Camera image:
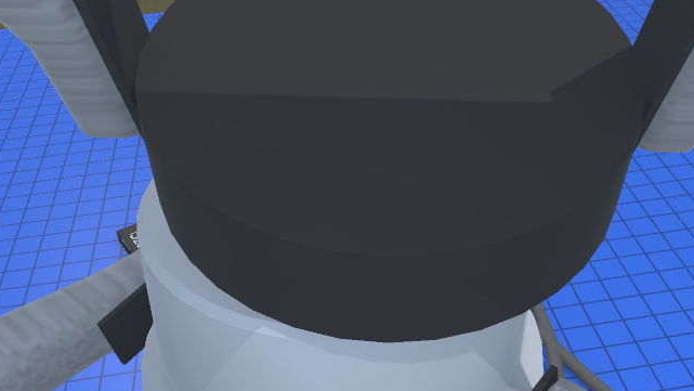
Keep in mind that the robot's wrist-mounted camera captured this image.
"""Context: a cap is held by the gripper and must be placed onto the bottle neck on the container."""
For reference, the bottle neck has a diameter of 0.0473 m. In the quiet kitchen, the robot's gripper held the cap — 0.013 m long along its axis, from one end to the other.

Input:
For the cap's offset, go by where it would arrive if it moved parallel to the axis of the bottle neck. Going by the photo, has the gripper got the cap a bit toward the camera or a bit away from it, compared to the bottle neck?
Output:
A bit toward the camera, 1 mm.
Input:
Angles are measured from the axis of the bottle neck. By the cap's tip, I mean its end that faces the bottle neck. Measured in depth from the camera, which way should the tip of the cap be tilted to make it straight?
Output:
Toward the camera
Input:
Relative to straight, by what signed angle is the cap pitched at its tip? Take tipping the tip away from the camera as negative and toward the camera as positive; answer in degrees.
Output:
-12°
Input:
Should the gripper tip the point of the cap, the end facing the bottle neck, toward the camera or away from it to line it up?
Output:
Toward the camera
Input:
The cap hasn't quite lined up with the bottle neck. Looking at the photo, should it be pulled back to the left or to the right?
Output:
It should be pulled back to the left.
